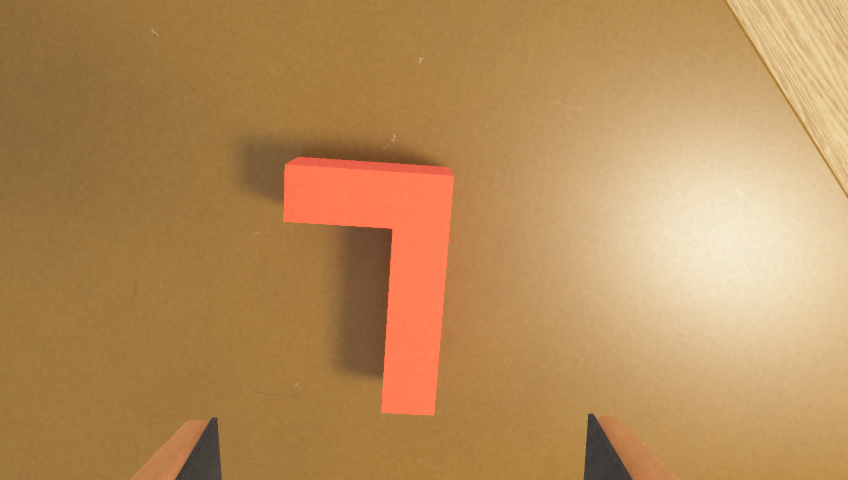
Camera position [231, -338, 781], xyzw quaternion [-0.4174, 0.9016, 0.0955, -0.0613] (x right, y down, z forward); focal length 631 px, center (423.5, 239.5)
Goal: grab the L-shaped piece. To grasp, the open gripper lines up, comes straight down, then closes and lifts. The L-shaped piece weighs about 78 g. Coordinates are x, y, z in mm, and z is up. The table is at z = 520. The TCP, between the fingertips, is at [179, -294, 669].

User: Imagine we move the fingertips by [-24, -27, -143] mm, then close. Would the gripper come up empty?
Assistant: Yes

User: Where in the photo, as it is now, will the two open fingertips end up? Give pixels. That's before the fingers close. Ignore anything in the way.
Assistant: [405, 265] and [576, 264]

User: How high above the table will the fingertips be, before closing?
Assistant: 7 mm

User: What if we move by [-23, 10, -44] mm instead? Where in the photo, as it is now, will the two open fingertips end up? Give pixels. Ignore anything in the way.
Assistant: [299, 440] and [561, 437]

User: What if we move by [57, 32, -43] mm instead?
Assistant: [15, 279] and [303, 278]

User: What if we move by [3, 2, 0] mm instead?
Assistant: [203, 447] and [570, 442]

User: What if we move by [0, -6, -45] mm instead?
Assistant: [283, 345] and [555, 343]

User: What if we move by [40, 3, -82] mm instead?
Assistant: [196, 225] and [428, 225]
